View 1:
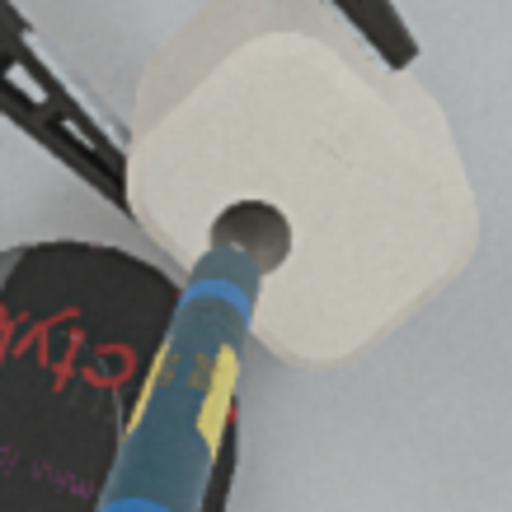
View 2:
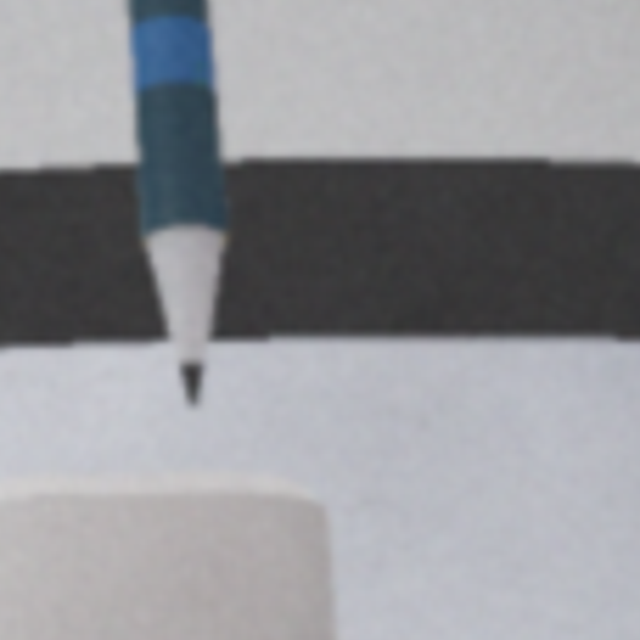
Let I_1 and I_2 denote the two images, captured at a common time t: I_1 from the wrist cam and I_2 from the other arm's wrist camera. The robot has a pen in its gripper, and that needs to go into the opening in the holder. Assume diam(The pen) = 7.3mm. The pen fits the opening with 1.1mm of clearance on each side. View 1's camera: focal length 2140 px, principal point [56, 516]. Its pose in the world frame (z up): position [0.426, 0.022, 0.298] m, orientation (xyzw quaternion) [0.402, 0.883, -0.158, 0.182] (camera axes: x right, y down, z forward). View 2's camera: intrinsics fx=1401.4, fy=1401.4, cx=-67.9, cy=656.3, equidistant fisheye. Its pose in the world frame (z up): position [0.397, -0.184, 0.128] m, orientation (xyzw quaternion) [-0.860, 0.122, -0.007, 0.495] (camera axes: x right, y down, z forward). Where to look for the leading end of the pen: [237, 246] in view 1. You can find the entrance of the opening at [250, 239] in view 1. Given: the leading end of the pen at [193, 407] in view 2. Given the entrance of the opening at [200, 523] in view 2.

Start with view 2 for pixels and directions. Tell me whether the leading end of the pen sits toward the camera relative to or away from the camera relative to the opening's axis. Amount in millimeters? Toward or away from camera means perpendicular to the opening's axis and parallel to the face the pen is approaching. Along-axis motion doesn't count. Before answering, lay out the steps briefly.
View 2: leading end at [193, 407], opening at [200, 523]
View 1: leading end at [237, 246], opening at [250, 239]
Let g be the gap along the axis, d the offset away from view 2's camera, and s the offset to the right in view 2
s ≈ 0.1 mm
In view 2 it looks 9.5 mm out along the axis: 0.97 g - 0.25 d = 9.5
In view 1 it looks 0.7 mm out along the axis: 0.32 g + 0.82 d + 0.48 s = 0.7
Solving: g = 9.1 mm, d = -2.8 mm
Final answer: 2.8 mm toward

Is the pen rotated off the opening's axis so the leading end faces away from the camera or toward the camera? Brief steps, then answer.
Leading end at [193, 407]
30 mm back along its center line: [173, 75]
If it were straight, that would be at [166, 95]
The difference has a component of 21.2 px toward the camera
At about 5.89 px/mm, that's 21.2 / 5.89 = 3.6 mm
Its tail end leans asin(3.6 / 30) = 7° that way, so its leading end points away from the camera
Final answer: away

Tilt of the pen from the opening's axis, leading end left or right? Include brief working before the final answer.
Leading end at [193, 407]
30 mm back along its center line: [173, 75]
If it were straight, that would be at [166, 95]
The difference has a component of 8.9 px right
At about 11.31 px/mm, that's 8.9 / 11.31 = 0.8 mm
Its tail end leans asin(0.8 / 30) = 2° that way, so its leading end points left
Final answer: left

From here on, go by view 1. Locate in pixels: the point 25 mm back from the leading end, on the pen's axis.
[216, 307]

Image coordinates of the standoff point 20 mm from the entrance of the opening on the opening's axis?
[252, 300]

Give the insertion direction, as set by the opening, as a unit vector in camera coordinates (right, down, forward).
[0.07, -0.44, 0.90]

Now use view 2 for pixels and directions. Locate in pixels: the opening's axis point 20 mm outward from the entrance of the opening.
[184, 299]

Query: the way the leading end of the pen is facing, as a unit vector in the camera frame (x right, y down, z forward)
[0.01, 1.00, -0.04]

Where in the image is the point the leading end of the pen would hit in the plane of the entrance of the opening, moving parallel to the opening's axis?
[200, 514]

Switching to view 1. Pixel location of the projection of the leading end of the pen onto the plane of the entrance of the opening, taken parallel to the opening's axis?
[236, 220]
